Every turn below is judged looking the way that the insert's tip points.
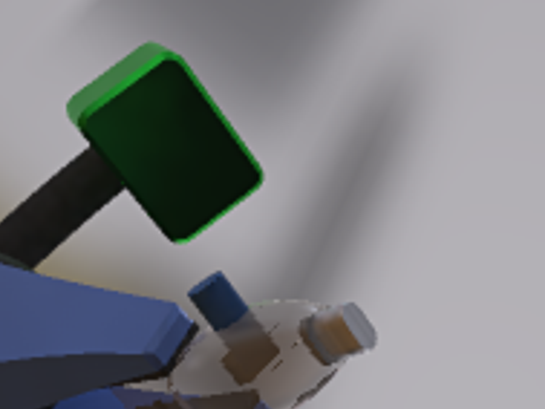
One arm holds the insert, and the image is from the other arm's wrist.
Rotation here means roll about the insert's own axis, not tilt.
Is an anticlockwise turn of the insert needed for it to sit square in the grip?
No
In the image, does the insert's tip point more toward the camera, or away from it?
Toward
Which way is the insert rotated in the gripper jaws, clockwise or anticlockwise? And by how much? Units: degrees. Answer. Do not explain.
Anticlockwise, 11°
